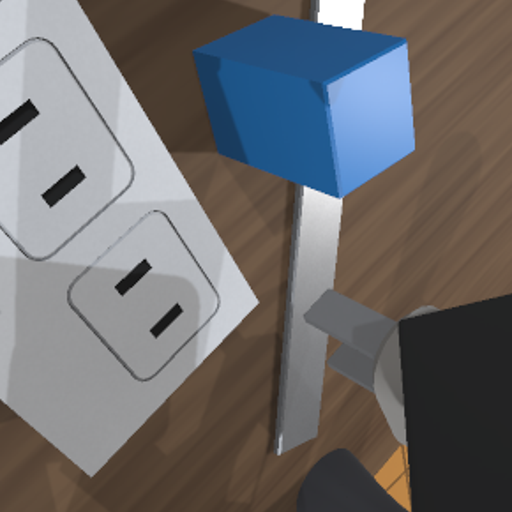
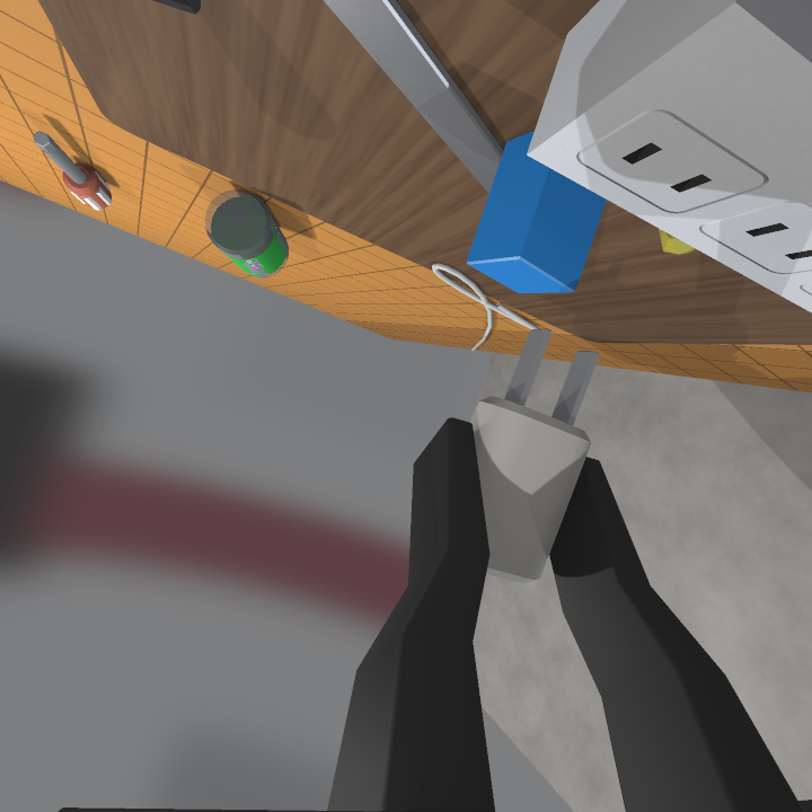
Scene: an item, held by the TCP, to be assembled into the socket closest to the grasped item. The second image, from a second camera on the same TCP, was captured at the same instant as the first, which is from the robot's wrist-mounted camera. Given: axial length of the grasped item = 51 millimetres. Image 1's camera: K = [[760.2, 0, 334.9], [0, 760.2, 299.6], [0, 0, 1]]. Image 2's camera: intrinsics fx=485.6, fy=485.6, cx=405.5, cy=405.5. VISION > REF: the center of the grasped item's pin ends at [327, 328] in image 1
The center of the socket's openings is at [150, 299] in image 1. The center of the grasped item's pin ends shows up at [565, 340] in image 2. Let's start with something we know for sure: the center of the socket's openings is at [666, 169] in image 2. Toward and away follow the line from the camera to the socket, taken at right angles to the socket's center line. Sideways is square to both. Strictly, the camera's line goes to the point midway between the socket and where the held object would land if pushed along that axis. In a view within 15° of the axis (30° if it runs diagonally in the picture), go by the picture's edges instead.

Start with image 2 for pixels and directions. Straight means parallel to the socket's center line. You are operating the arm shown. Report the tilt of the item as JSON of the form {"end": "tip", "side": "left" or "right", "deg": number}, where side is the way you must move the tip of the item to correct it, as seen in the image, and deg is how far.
{"end": "tip", "side": "left", "deg": 1.7}

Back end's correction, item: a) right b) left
a

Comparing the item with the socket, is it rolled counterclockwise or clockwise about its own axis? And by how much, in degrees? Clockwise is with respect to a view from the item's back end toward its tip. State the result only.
0.0 deg

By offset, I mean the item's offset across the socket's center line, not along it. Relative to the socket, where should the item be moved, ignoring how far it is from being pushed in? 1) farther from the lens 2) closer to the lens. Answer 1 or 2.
2

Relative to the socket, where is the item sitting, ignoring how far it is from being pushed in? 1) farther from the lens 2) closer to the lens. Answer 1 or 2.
1
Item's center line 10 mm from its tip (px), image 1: [373, 353]
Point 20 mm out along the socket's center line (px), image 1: [217, 341]
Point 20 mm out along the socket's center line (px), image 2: [632, 268]
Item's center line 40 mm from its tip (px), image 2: [499, 514]
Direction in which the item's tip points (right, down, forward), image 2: [0.35, -0.94, -0.01]
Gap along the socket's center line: 0.035 m
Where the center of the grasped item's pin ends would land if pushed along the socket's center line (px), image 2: [617, 186]
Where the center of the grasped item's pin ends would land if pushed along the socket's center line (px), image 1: [198, 260]

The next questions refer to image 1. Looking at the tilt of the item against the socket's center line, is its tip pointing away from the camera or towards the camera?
Towards
